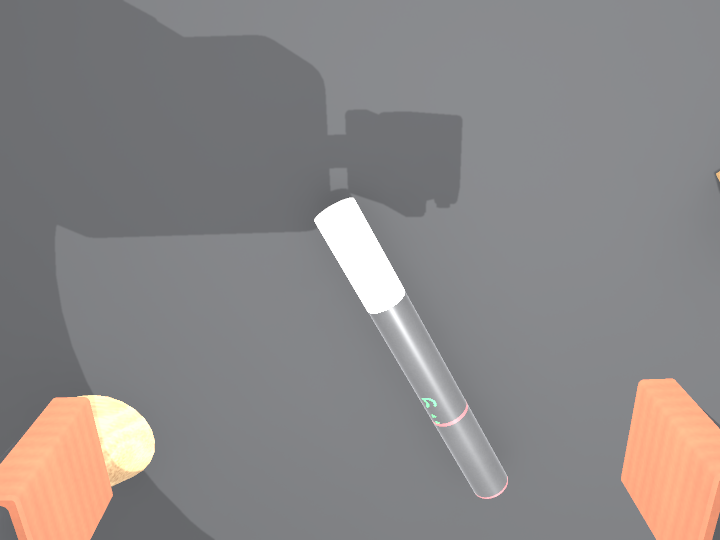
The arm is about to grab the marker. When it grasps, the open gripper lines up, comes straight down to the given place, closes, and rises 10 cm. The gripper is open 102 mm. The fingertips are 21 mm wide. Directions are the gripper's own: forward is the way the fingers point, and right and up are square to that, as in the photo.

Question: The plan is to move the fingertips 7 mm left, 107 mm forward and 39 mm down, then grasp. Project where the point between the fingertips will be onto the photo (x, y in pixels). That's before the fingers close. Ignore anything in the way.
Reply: (345, 341)

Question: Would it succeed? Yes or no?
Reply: Yes

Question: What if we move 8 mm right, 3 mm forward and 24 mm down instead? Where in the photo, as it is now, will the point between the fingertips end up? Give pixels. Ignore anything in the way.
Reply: (406, 521)

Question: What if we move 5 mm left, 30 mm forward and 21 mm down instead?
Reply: (347, 432)

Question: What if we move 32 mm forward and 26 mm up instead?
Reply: (359, 254)

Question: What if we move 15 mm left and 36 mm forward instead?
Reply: (301, 348)

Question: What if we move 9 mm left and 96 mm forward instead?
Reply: (333, 259)

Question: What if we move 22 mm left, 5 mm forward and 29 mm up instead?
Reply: (240, 295)
